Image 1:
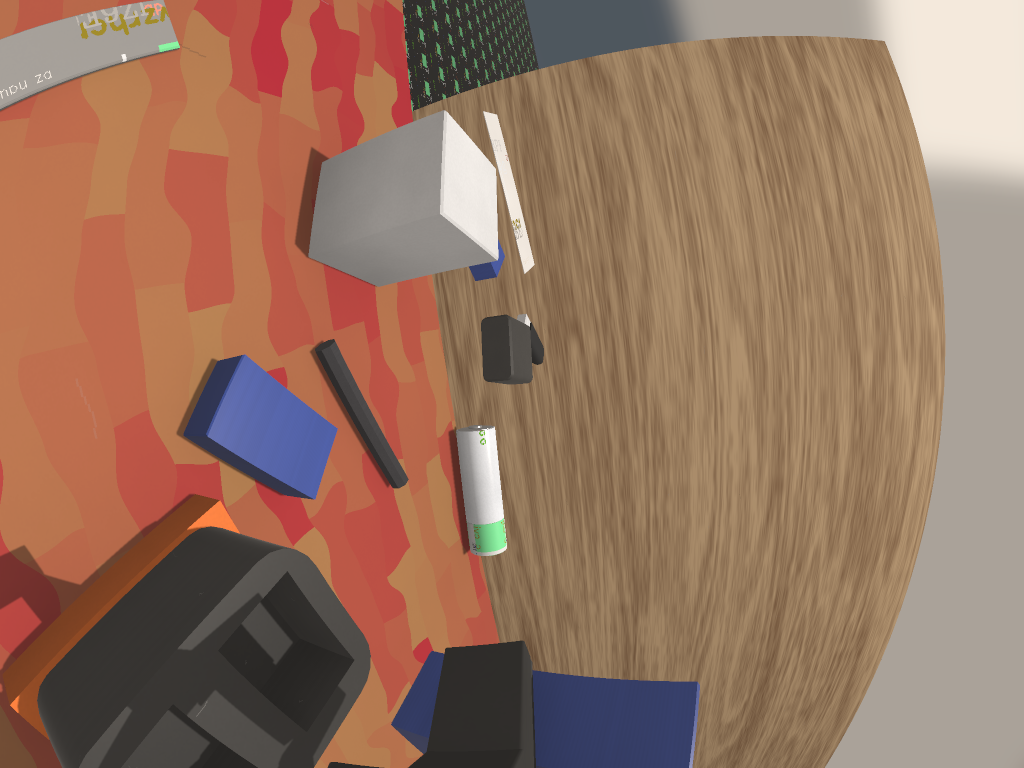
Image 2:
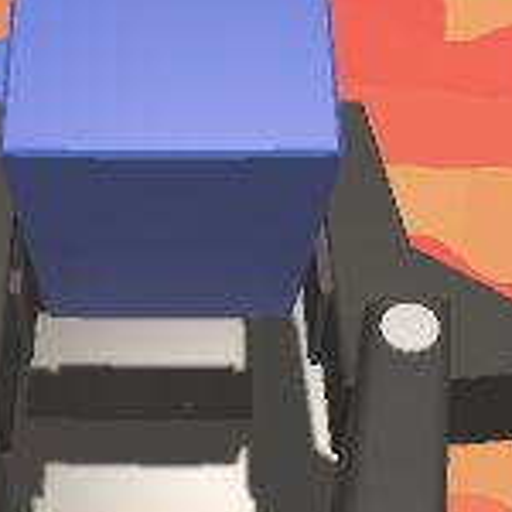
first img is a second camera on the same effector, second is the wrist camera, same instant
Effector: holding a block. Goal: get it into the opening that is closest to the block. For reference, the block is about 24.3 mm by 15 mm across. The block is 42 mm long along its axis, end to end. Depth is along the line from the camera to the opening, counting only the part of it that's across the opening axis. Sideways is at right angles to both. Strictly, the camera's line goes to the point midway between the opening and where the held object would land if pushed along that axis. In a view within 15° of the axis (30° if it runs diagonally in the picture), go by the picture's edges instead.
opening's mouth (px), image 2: (136, 336)
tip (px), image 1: (436, 717)
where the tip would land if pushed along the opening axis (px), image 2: (170, 334)
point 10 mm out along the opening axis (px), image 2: (134, 315)
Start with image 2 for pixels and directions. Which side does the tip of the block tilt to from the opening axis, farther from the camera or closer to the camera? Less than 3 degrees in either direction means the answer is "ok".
ok
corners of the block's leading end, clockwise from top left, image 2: (60, 190), (280, 190), (286, 314), (54, 314)
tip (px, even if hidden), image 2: (170, 252)
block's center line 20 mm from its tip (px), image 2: (170, 179)
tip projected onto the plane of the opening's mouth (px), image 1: (306, 668)
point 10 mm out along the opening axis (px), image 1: (328, 673)
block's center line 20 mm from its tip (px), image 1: (546, 742)
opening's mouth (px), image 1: (295, 658)
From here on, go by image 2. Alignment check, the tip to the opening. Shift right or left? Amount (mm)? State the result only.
4.4 mm left
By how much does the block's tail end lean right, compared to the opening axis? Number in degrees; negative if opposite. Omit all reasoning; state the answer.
0
